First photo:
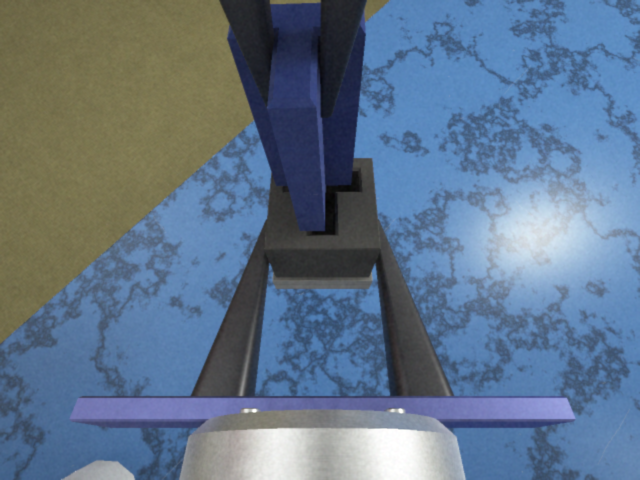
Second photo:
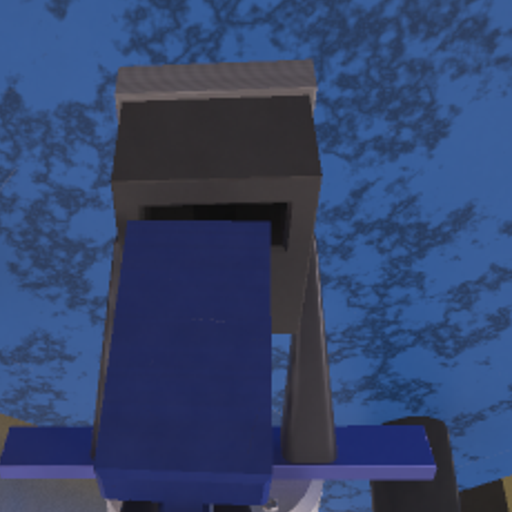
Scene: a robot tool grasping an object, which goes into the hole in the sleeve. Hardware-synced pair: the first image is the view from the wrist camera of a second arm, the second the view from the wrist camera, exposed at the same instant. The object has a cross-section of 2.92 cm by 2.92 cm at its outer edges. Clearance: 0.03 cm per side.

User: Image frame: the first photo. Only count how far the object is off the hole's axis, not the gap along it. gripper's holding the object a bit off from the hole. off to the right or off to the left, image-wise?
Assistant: to the left
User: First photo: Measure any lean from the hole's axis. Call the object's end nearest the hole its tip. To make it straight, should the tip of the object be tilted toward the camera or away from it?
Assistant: The tip should be tilted 5° toward the camera.
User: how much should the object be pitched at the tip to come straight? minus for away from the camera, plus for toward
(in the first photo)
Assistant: +5°
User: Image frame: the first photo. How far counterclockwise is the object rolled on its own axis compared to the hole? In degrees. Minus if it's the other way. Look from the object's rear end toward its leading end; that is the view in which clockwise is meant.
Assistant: -1
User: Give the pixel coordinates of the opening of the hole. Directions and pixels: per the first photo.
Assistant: (322, 199)
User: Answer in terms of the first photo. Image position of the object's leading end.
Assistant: (313, 197)
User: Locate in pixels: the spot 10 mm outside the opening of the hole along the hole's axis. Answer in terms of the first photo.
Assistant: (322, 184)
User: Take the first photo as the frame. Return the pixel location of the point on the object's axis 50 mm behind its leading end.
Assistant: (300, 94)
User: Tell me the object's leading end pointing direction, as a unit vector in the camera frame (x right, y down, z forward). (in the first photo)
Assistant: [0.03, 0.37, 0.93]
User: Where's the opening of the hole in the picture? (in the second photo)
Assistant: (214, 266)
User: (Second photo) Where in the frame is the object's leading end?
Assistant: (198, 270)
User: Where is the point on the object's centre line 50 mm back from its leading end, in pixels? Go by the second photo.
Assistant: (187, 461)
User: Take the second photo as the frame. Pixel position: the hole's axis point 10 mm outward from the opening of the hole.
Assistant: (214, 296)
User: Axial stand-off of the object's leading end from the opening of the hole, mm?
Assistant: 1.4 mm
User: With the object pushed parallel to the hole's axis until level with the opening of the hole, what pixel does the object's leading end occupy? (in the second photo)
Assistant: (198, 266)
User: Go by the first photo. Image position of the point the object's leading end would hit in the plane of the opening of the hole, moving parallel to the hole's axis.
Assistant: (313, 199)
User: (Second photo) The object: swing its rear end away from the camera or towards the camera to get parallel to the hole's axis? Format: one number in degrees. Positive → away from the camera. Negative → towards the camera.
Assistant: -5
